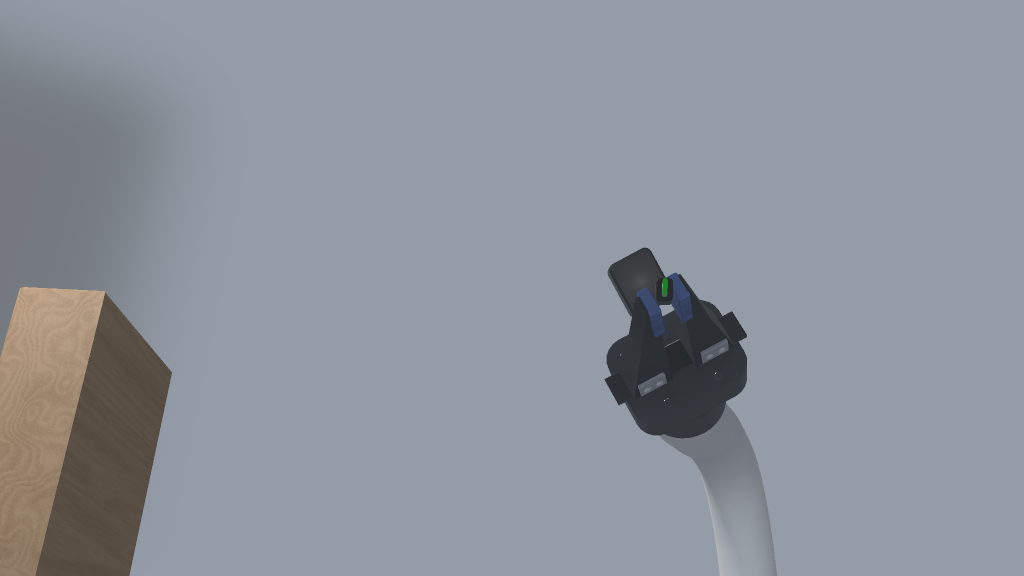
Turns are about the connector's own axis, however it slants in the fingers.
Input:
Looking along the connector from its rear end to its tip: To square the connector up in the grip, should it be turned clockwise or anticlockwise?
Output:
clockwise
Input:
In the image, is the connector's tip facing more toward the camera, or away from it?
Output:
toward
